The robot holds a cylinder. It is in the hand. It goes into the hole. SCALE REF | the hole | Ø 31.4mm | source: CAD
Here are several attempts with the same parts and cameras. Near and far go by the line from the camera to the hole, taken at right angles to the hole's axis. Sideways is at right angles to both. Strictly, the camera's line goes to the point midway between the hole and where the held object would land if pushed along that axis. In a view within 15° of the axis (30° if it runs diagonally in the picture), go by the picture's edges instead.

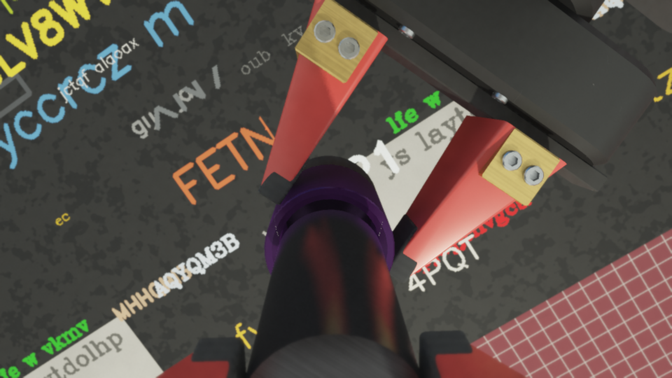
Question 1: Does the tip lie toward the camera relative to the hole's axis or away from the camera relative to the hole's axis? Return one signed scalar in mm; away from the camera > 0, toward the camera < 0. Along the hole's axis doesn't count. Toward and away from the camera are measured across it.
0.0
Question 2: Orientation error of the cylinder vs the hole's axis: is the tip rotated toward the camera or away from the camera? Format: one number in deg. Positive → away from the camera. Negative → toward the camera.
0
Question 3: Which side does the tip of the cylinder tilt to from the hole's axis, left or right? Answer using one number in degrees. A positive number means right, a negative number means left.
0
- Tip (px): [329, 261]
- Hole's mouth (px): [329, 250]
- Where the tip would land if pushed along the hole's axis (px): [329, 250]

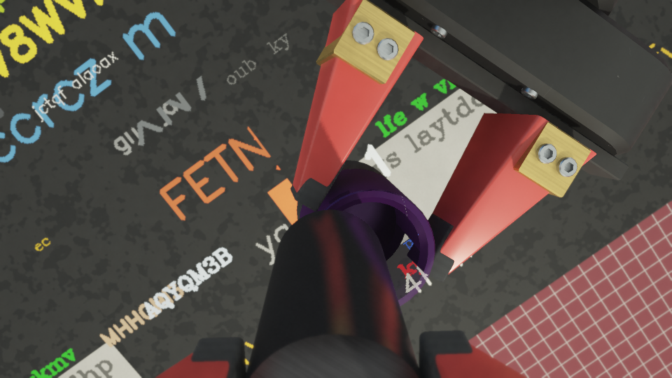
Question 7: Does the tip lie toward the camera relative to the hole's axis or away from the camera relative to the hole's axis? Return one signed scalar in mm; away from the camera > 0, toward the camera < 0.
-5.3
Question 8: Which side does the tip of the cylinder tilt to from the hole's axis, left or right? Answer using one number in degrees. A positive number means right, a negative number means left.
+6
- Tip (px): [329, 261]
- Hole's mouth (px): [371, 254]
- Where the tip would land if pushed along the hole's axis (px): [327, 254]

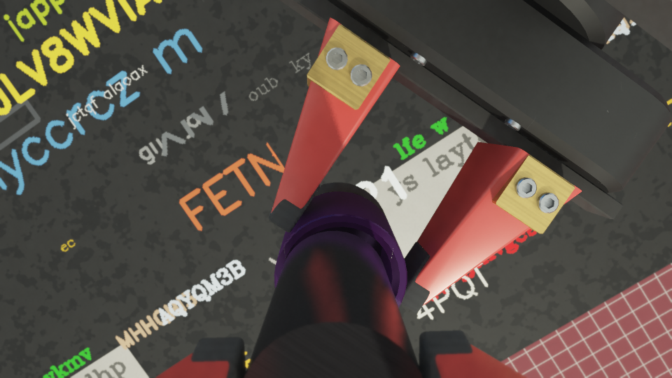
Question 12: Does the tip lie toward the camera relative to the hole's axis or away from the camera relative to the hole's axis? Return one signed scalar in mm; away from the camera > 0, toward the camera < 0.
-0.6
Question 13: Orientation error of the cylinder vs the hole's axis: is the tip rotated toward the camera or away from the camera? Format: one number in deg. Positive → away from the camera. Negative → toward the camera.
+4
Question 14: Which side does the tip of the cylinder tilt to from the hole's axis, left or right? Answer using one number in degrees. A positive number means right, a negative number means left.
0
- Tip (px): [333, 283]
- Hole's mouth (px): [340, 279]
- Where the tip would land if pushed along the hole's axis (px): [333, 277]

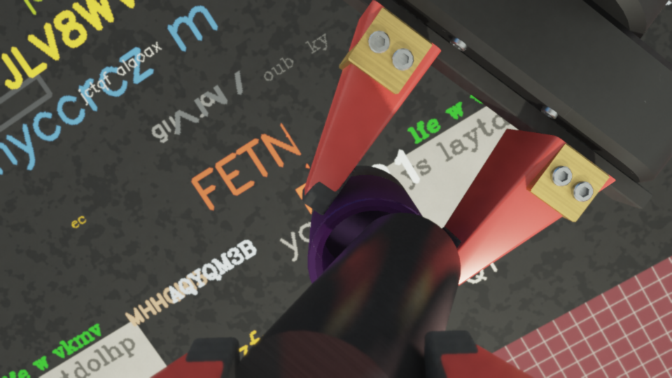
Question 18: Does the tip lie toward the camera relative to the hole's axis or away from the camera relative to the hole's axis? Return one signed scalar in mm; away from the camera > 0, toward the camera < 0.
0.0
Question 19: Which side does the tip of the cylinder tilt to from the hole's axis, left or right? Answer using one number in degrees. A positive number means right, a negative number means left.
+19
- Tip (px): [405, 265]
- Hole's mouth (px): [373, 262]
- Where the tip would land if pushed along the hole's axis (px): [400, 253]

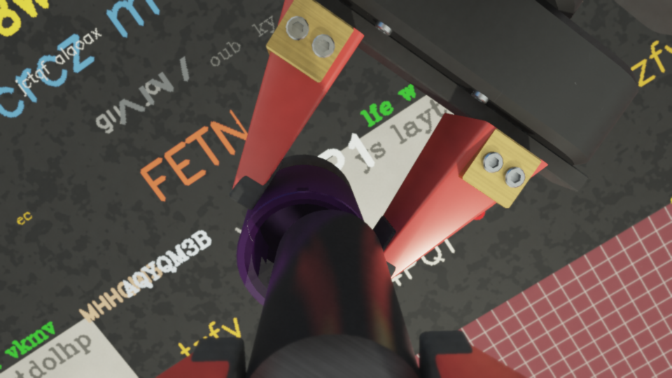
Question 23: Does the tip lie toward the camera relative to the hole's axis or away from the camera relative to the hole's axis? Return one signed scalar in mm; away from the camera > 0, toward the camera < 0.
+1.0
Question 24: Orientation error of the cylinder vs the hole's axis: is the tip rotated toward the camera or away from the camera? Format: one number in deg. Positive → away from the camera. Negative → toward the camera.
+2
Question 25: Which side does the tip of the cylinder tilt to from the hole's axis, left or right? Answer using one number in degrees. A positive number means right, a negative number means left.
+3
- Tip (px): [329, 261]
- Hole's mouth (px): [305, 257]
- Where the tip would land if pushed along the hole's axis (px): [329, 257]
